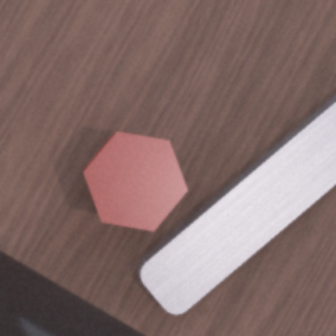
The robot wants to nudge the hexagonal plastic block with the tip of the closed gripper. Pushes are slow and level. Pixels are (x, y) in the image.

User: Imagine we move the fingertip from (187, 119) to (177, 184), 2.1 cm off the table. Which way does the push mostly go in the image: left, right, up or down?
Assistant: down

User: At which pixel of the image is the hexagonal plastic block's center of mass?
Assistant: (131, 179)

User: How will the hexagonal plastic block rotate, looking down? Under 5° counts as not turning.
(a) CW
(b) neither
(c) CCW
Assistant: a
